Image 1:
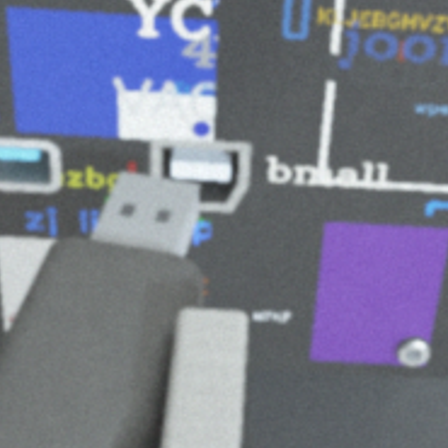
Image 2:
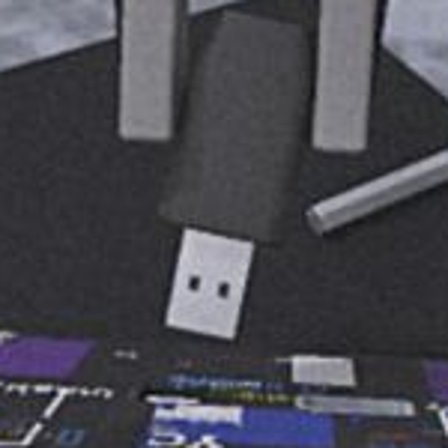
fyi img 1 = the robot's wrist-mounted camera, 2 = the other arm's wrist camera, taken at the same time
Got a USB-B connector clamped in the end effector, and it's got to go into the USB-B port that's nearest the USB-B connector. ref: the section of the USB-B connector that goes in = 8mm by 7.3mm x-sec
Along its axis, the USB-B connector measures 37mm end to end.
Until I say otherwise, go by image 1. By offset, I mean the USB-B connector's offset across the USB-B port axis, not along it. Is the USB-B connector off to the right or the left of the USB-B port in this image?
The left

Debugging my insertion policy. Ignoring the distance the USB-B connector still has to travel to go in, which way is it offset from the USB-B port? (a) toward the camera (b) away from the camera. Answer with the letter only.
a

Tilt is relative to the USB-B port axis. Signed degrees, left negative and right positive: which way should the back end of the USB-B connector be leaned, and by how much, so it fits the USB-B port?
+9°

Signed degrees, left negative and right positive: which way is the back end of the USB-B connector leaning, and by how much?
-9°

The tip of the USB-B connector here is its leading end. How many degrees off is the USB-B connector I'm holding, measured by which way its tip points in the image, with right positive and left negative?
9°
